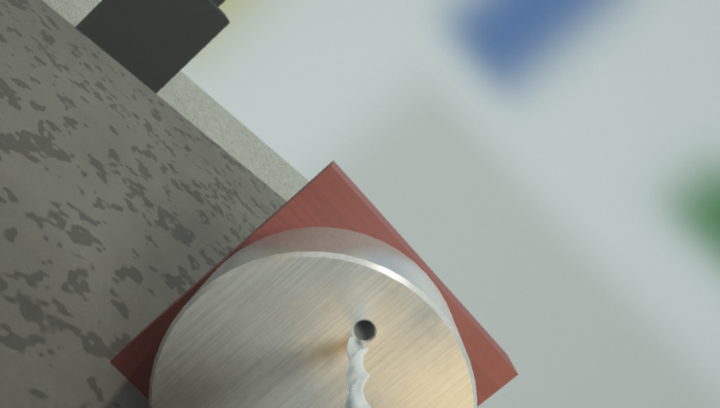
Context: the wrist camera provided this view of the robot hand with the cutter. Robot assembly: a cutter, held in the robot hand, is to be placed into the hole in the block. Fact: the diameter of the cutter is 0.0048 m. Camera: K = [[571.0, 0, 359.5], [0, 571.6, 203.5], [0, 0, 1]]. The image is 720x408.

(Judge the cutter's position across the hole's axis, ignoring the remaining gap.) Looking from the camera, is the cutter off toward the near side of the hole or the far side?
Far side
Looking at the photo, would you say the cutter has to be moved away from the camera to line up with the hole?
No
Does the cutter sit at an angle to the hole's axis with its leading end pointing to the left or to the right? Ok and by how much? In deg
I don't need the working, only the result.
1° left
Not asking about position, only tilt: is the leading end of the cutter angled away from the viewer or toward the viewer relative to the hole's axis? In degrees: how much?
1° toward
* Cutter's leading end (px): (357, 343)
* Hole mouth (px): (364, 331)
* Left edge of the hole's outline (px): (353, 330)
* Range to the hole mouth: 13.3 cm
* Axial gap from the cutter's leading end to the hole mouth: 1 mm
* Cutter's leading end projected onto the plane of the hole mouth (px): (357, 341)
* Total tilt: 2°
